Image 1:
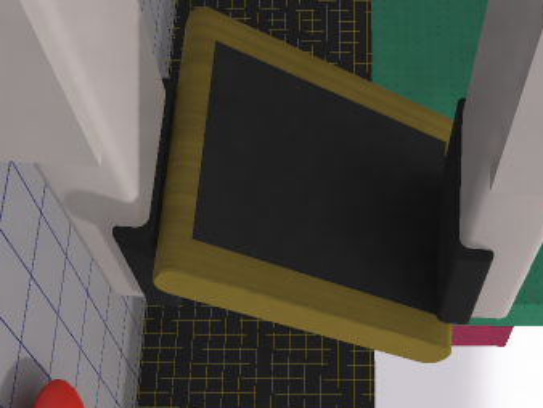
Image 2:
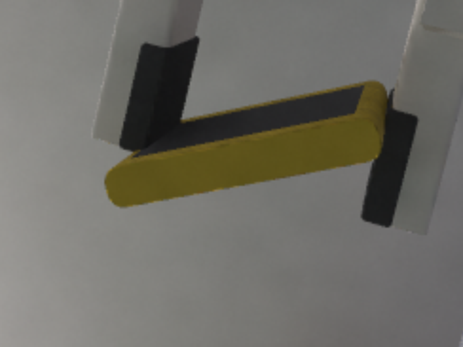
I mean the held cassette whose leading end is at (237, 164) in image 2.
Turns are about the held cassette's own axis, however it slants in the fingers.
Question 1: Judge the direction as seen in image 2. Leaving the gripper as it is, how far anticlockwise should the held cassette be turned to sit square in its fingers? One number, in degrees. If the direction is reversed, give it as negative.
-27

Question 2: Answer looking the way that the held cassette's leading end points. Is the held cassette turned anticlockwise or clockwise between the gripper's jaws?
Clockwise

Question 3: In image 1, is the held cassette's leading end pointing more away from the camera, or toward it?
Away

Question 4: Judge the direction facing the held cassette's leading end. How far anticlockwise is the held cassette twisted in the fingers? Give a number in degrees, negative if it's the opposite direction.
+27

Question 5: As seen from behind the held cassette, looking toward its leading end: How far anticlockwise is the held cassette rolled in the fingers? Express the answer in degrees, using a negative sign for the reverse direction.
-27
